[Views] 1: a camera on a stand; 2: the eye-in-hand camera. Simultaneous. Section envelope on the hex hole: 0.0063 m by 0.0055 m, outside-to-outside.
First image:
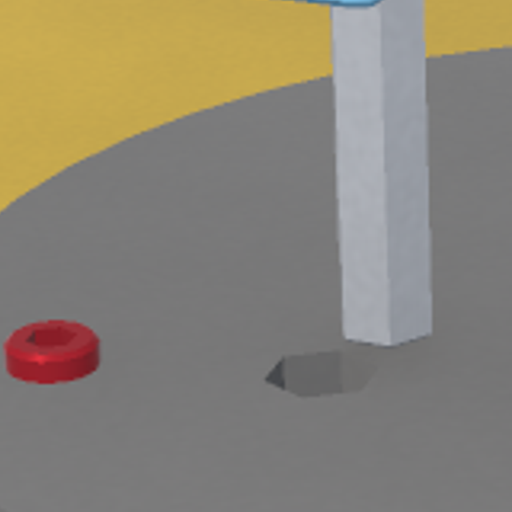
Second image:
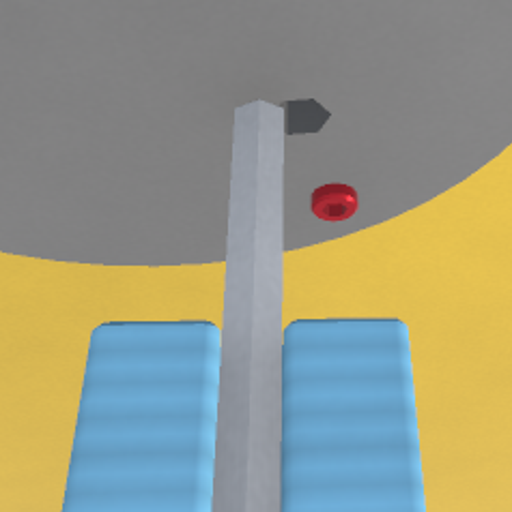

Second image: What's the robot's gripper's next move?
Turn the held hex bit 22° clockwise, as seen from its tail end. Move the held hex bit 4.1 mm right and 2.0 mm farther from the camera. Then guide it straight in.
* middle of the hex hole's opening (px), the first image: x=321, y=373
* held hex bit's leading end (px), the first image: x=386, y=331
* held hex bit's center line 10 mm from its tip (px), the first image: x=381, y=157
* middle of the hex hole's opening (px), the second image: x=300, y=117
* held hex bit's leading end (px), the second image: x=259, y=114
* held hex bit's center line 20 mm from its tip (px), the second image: x=252, y=319
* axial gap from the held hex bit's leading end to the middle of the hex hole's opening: 1.1 mm
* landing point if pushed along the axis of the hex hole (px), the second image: x=259, y=105
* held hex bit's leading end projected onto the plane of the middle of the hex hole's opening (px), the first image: x=387, y=349

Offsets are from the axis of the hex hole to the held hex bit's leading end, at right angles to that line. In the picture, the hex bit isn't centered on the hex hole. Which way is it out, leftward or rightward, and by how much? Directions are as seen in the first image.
Rightward, 3.5 mm

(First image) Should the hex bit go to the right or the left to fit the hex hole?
It should go to the left.
